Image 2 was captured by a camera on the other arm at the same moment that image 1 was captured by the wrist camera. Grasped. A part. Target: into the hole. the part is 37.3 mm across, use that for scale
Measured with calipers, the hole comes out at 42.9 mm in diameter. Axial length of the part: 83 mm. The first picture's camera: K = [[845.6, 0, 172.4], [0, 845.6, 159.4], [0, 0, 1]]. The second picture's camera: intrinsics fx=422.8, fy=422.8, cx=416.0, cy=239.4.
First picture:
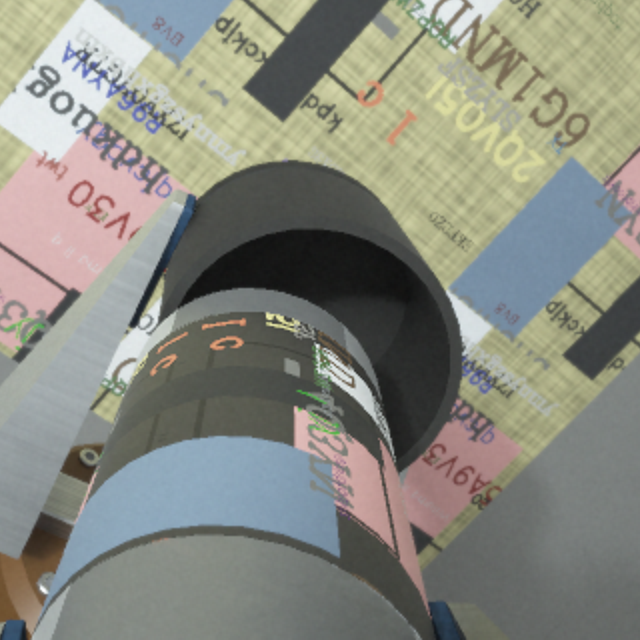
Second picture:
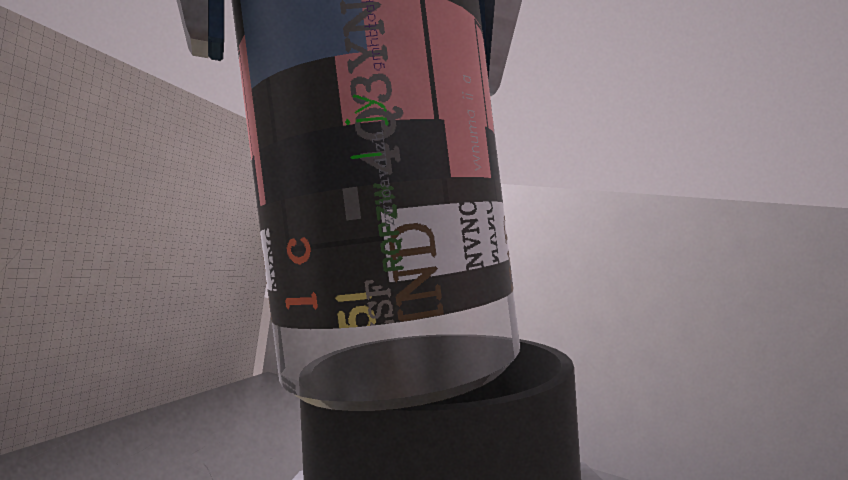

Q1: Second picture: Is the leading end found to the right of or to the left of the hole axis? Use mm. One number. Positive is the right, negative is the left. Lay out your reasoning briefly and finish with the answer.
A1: Leading end at [402, 366], hole at [434, 360]
Gap along the axis ≈ 1.4 mm
Pushed straight in, it lands at [402, 375]
Its miss has a component of 32.3 px to the left
Scale that way ≈ 5.91 px/mm
Offset = 32.3 / 5.91 = 5.5 mm
Answer: -5.5
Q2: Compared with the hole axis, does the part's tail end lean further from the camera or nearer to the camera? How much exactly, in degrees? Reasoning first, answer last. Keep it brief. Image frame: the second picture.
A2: Leading end at [402, 366]
50 mm back along its center line: [364, 55]
If it were straight, that would be at [386, 58]
The difference has a component of 4.7 px nearer to the camera
At about 2.91 px/mm, that's 4.7 / 2.91 = 1.6 mm
Its tail end leans asin(1.6 / 50) = 2° that way, so its leading end points further from the camera
Answer: nearer, 2 degrees
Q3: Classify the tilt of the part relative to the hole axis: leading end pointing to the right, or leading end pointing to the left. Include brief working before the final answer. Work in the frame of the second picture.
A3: Leading end at [402, 366]
50 mm back along its center line: [364, 55]
If it were straight, that would be at [386, 58]
The difference has a component of 21.4 px to the left
At about 6.21 px/mm, that's 21.4 / 6.21 = 3.4 mm
Its tail end leans asin(3.4 / 50) = 4° that way, so its leading end points to the right
Answer: right
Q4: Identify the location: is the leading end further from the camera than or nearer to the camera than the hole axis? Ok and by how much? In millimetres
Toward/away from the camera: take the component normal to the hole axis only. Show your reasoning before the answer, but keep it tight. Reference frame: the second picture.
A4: The second picture: leading end at [402, 366], hole at [434, 360]
The first picture: leading end at [253, 399], hole at [306, 364]
Let g be the gap along the axis, d the offset away from the second picture's camera, and s the offset to the right in the second picture
s ≈ -5.5 mm
In the second picture it looks -0.6 mm out along the axis: 0.97 g + 0.25 d + 0.01 s = -0.6
In the first picture it looks 3.5 mm out along the axis: 0.45 g - 0.73 d + 0.52 s = 3.5
Solving: g = 1.5 mm, d = -7.8 mm
Answer: nearer, 7.8 mm
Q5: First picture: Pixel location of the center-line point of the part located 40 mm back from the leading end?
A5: [240, 584]
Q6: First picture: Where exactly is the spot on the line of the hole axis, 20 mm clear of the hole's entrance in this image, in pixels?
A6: [322, 434]
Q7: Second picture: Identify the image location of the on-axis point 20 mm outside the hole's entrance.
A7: [428, 248]
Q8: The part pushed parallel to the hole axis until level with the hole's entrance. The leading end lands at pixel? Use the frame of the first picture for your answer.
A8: [253, 394]
